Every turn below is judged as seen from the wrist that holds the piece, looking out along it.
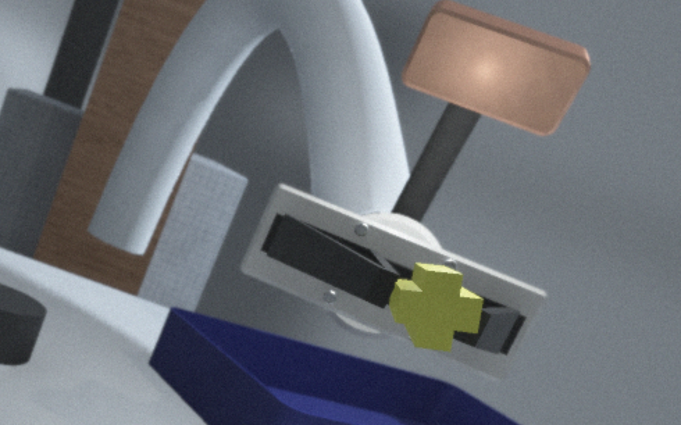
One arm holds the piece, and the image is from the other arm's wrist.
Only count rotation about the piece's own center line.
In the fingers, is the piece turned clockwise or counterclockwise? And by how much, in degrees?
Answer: 16.7° clockwise
